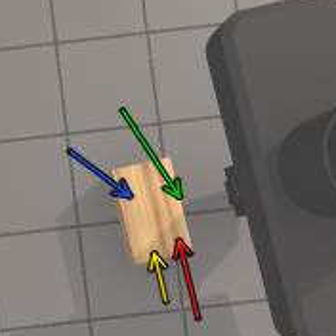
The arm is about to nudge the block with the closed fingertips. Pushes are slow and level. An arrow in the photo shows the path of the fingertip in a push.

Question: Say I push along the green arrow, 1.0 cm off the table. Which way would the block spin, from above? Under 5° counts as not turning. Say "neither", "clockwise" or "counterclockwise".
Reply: clockwise
